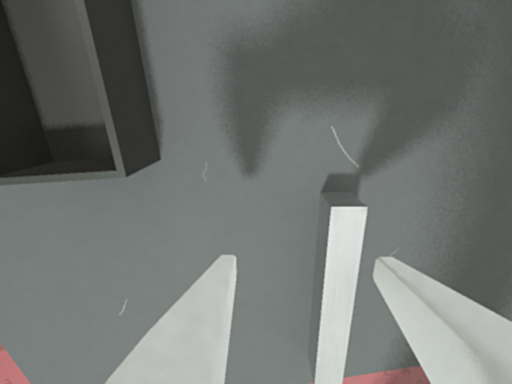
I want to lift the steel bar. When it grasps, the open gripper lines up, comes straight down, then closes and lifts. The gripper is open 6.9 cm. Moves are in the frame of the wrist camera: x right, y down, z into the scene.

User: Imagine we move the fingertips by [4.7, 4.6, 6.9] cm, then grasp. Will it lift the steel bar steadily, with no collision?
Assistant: Yes.
